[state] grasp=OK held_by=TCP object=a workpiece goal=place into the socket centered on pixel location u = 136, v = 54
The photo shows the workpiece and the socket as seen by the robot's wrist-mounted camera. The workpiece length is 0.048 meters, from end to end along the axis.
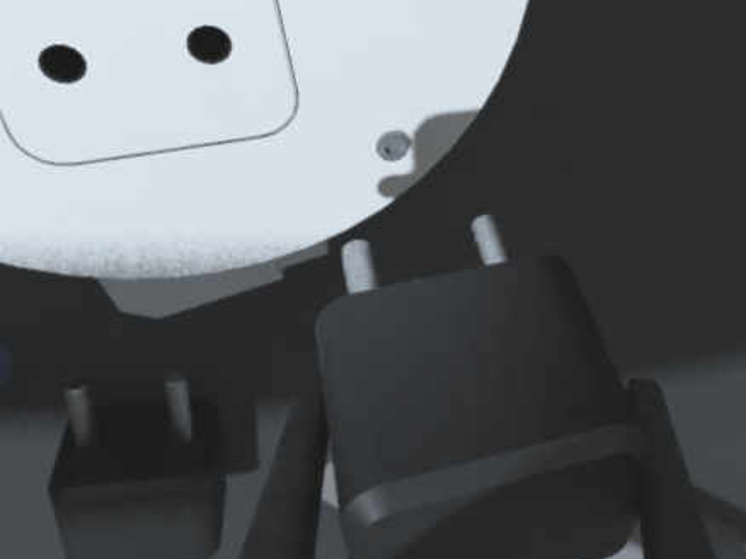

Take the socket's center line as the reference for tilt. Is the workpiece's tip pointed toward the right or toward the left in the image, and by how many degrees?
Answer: Toward the left, 5.4°
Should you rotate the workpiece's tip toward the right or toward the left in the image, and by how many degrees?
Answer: Toward the right, 5.4°
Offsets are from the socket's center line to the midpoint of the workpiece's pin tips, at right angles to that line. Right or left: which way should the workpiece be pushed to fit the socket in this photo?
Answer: It should be pushed to the left.
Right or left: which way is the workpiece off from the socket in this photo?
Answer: It's off to the right.
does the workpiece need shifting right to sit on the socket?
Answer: no
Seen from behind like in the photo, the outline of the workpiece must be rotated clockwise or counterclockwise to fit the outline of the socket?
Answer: counterclockwise
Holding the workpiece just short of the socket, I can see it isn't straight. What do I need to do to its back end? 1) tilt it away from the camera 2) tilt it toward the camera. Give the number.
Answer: 2
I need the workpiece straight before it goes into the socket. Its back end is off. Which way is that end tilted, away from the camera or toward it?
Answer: Away from the camera.
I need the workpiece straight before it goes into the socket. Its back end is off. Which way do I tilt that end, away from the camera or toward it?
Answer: Toward the camera.
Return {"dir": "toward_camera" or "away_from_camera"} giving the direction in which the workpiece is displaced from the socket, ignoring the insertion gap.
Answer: {"dir": "away_from_camera"}
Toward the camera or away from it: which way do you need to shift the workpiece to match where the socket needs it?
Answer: Toward
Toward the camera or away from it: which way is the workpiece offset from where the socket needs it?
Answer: Away
